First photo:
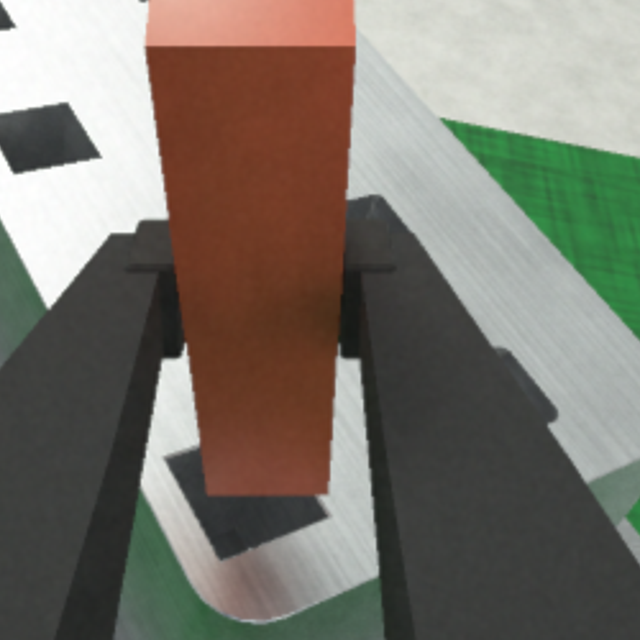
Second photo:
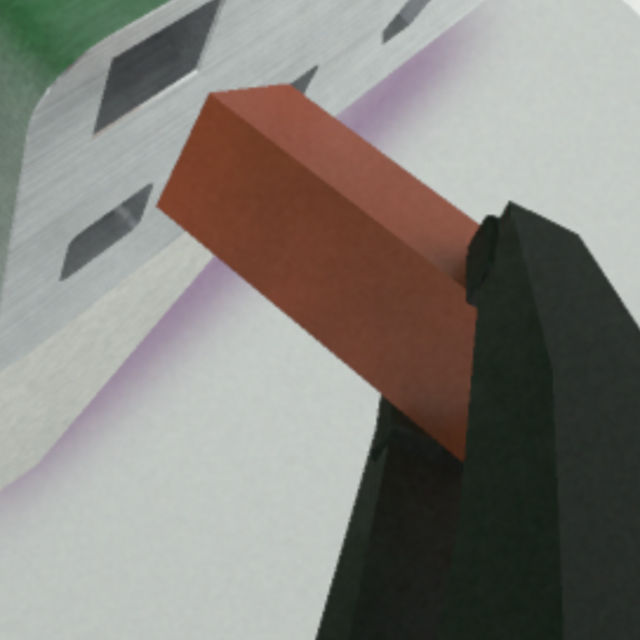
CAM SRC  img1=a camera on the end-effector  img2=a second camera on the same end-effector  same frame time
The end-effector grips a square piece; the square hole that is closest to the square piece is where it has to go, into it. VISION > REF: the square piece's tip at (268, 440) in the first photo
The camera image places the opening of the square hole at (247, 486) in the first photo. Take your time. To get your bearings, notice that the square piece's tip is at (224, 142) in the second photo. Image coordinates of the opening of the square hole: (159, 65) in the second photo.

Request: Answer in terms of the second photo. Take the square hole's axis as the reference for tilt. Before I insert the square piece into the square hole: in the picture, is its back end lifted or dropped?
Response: Lifted

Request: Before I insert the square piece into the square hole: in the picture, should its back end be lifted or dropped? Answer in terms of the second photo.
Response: Dropped
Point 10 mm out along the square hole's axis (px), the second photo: (204, 110)
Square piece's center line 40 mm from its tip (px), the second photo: (426, 299)
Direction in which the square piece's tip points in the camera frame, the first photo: [0.00, 0.60, 0.80]
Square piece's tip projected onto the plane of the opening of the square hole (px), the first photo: (251, 492)
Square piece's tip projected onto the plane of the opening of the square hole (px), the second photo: (152, 70)

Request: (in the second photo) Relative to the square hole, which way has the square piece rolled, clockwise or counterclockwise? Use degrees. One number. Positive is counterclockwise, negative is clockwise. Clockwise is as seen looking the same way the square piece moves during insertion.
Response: -29
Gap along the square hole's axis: 16.0 mm

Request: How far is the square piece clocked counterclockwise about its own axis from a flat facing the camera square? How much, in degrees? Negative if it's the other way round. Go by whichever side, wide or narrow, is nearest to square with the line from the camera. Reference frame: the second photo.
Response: 28
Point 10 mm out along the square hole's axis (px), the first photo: (257, 454)
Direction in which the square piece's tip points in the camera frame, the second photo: [-0.78, -0.54, 0.31]
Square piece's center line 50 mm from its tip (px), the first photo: (262, 265)

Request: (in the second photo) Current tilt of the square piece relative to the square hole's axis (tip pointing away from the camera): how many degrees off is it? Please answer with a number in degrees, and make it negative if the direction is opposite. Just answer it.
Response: 13

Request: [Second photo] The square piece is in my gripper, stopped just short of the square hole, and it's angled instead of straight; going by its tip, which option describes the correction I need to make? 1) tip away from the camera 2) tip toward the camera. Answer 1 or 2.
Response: 2

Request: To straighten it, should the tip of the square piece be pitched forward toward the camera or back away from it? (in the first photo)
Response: The tip should be pitched forward toward the camera.

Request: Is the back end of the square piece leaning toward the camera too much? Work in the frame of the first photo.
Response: Yes

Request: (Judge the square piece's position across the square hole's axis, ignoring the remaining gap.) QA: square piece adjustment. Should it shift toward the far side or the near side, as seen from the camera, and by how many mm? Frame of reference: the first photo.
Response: Far side, 1.0 mm

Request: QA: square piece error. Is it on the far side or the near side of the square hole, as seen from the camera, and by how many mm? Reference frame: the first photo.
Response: Near side, 1.0 mm
